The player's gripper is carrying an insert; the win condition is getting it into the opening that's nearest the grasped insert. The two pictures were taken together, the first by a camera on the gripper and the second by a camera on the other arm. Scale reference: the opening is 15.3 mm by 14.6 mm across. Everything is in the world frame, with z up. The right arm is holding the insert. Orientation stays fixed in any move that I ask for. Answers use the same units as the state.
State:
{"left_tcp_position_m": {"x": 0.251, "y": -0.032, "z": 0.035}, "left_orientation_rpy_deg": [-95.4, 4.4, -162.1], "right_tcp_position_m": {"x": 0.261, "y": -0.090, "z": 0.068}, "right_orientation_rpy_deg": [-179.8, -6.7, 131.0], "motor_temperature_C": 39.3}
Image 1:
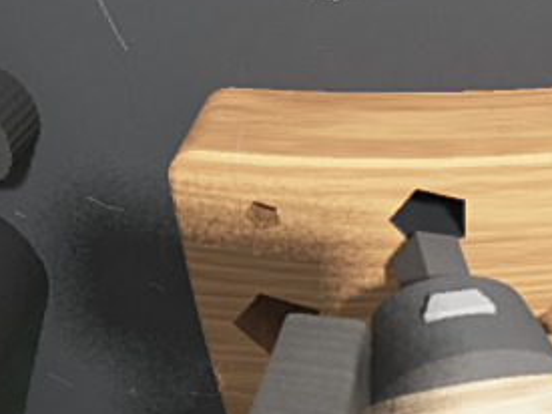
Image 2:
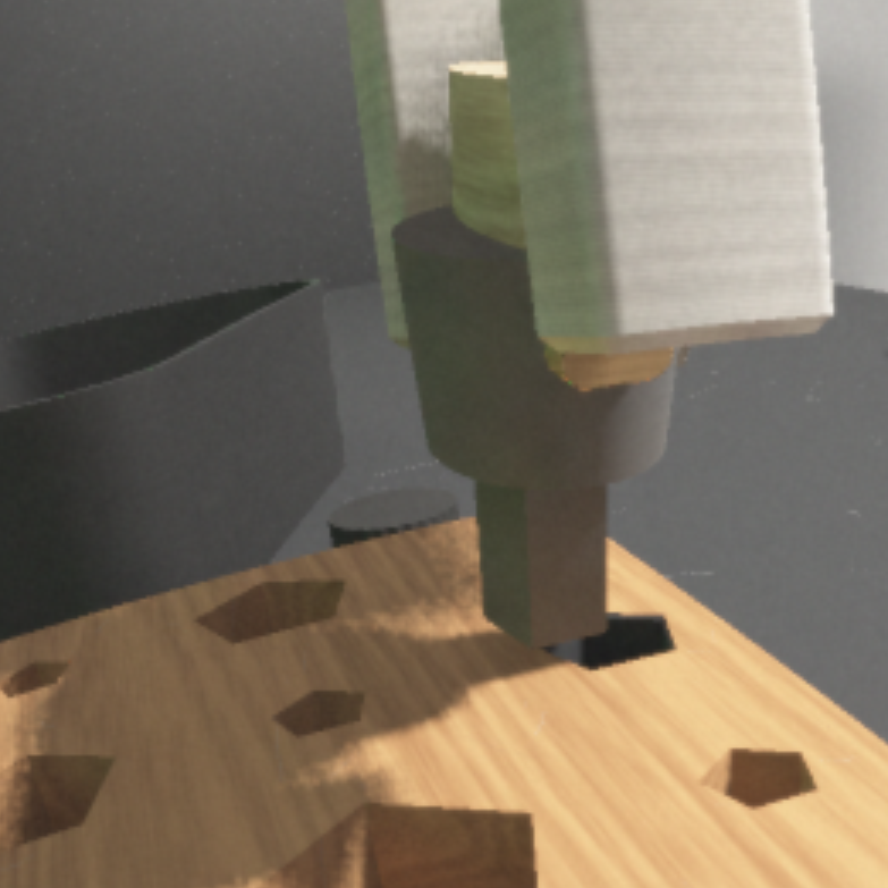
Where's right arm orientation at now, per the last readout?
[-179.8, -6.7, 131.0]

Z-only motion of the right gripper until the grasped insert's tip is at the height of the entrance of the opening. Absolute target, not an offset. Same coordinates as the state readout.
{"x": 0.261, "y": -0.090, "z": 0.064}

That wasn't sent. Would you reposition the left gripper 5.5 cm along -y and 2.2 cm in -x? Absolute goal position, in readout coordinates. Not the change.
{"x": 0.229, "y": -0.087, "z": 0.035}
